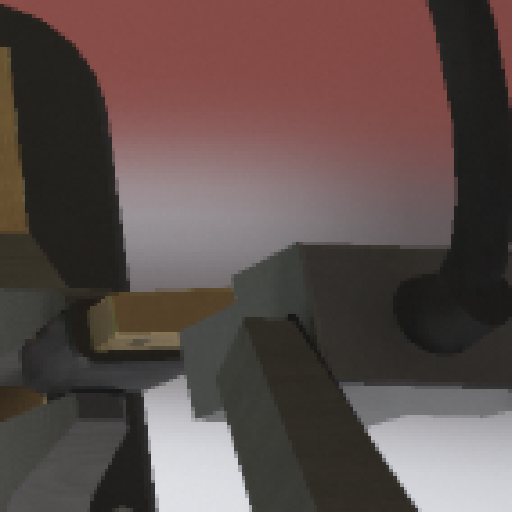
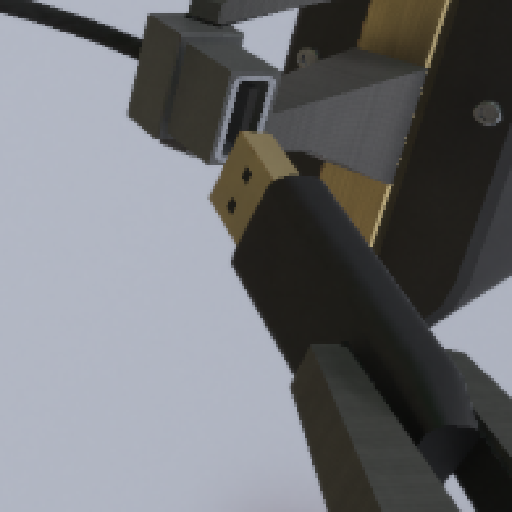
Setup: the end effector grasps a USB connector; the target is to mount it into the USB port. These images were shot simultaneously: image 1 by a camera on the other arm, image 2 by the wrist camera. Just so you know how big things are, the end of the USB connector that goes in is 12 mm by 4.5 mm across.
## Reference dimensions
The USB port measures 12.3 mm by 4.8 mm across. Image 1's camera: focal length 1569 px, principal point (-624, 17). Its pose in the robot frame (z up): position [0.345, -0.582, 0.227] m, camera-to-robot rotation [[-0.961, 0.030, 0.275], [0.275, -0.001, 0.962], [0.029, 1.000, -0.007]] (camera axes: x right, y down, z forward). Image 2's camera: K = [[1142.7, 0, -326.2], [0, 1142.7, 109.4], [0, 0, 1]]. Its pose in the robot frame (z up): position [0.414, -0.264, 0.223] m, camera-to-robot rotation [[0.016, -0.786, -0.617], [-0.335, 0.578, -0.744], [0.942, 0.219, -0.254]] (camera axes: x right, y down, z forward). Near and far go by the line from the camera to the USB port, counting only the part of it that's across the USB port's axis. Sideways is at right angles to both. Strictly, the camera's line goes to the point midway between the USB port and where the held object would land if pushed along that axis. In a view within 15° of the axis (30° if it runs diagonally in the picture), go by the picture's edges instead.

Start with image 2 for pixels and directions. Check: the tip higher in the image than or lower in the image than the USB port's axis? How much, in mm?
5.7 mm lower

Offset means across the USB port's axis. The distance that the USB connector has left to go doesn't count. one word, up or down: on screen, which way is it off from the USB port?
down

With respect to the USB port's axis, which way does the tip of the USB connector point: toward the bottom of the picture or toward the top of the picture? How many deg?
14 degrees up

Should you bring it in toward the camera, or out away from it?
Out away from it

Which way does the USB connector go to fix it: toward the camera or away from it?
Away from the camera, 8.4 mm.
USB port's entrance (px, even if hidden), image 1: (271, 378)
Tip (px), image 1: (174, 311)
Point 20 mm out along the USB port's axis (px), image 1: (169, 418)
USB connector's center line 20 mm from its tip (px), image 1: (131, 338)
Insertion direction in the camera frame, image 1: [0.01, -0.42, -0.91]
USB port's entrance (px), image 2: (244, 119)
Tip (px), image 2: (238, 166)
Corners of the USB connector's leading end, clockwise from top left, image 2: (239, 129), (271, 132), (238, 200), (207, 198)
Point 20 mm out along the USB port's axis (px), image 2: (326, 177)
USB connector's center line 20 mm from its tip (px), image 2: (302, 265)
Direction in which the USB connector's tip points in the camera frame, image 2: [0.01, -0.58, 0.82]
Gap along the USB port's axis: 15.8 mm
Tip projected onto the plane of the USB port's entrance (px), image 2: (181, 121)
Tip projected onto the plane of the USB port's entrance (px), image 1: (253, 270)
